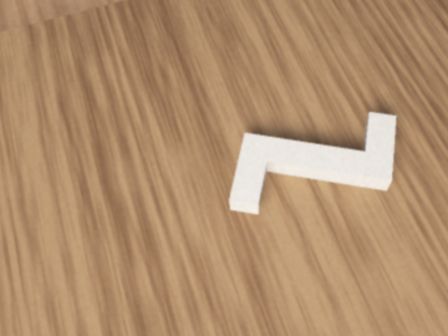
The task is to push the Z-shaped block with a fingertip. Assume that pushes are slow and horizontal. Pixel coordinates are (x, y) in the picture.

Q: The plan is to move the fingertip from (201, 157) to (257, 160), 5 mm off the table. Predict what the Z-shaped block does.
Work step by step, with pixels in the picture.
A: In the picture, it goes mostly right.
The center of mass is at (315, 161).
The push's line passes through the center of mass.
Pushing right, through the center of mass, slides it with almost no turn.
Answer: It slides along with almost no turn.
